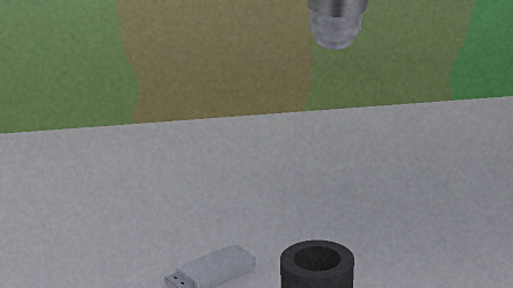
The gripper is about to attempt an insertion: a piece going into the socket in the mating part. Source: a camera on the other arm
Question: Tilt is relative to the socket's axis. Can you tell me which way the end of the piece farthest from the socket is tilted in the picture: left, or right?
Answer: Right
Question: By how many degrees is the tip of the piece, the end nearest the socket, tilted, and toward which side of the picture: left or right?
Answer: 3.6° to the left
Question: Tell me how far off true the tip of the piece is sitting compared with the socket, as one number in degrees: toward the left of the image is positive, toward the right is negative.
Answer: 3.6°
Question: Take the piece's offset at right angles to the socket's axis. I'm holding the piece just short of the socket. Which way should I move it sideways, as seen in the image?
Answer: Left.
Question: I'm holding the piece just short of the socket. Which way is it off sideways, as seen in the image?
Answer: Right.
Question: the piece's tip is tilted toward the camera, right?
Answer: no
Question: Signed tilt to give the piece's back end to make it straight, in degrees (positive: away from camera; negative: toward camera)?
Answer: +10.6°
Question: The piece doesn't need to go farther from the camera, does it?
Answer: No, it doesn't.
